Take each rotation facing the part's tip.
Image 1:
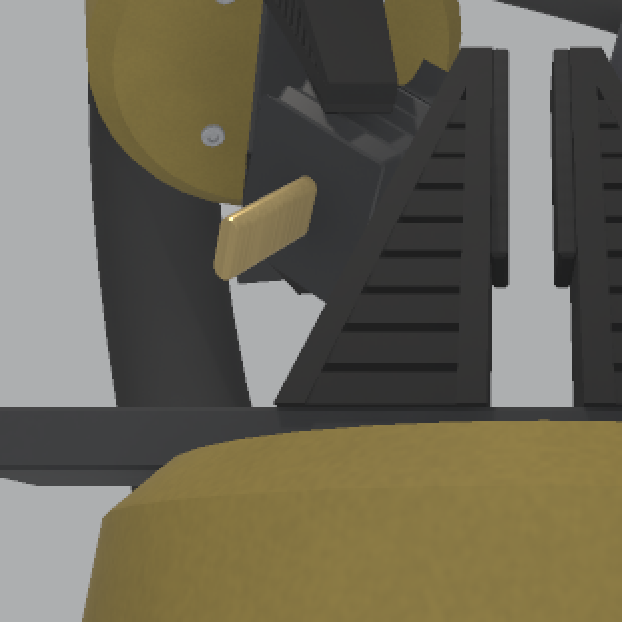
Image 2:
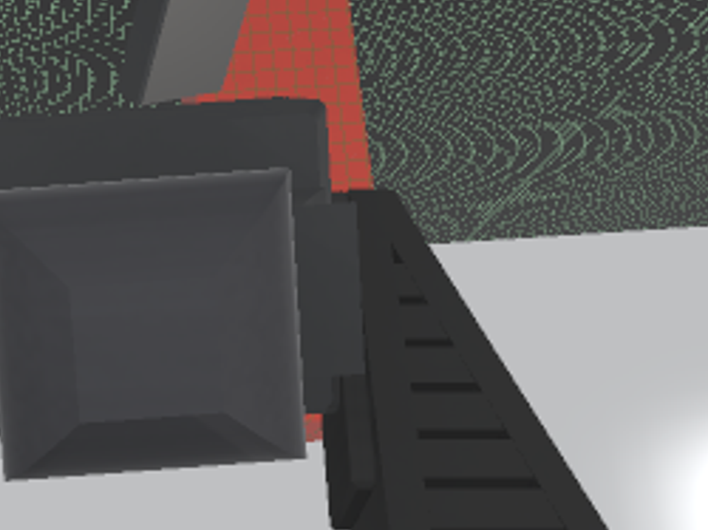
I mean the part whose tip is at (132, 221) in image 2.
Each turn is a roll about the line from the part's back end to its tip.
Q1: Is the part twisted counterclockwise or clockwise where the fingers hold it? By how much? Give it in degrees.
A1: 4° clockwise
